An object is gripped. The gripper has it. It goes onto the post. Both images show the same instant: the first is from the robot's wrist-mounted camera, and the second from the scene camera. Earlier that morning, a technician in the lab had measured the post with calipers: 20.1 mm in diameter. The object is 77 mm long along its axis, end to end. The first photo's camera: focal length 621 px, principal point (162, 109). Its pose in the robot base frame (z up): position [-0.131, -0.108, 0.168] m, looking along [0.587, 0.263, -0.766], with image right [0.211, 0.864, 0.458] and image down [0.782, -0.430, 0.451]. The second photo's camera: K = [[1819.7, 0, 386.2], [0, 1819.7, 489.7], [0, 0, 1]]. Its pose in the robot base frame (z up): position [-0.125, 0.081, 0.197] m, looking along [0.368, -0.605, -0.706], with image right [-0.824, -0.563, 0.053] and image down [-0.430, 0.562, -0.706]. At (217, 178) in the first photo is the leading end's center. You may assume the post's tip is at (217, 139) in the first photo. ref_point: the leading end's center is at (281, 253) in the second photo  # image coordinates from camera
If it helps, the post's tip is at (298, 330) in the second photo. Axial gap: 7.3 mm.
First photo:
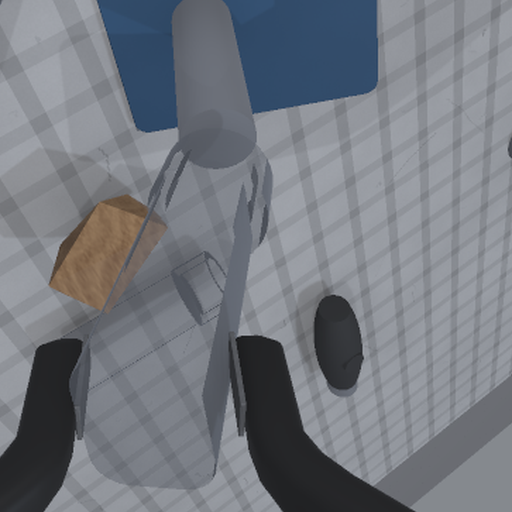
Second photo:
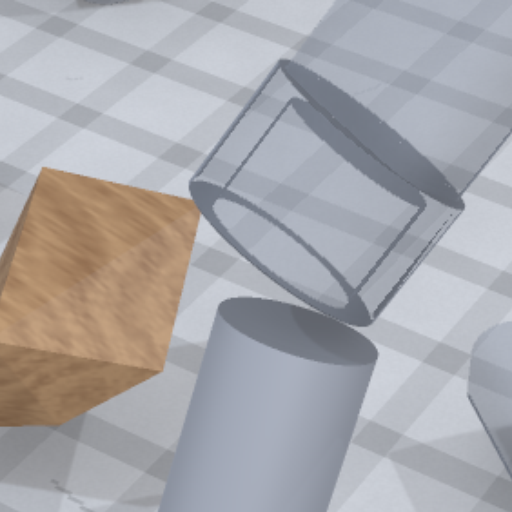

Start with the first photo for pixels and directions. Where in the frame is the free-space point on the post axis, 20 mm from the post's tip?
(225, 194)

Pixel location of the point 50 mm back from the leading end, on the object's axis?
(179, 305)

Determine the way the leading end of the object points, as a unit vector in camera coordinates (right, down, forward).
[0.22, -0.36, 0.91]

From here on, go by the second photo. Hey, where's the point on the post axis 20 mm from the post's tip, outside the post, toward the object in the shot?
(348, 172)

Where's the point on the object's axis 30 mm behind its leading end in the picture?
(435, 53)

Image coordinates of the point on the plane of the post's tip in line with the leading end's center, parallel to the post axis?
(264, 308)

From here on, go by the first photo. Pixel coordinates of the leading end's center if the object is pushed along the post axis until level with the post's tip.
(215, 159)

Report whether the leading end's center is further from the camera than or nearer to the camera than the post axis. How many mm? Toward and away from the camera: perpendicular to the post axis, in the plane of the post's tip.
Further, 6.4 mm

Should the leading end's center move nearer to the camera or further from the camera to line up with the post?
Nearer

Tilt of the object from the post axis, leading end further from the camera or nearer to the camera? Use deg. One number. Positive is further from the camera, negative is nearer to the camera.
16.9

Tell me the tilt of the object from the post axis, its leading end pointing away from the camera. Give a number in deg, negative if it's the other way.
16.9

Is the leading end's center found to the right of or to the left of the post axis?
Left

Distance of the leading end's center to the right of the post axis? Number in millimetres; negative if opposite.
-1.3

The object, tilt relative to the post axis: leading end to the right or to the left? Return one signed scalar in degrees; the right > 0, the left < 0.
11.2

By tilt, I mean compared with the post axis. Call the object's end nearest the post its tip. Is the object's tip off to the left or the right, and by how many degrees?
The right, 11.2°
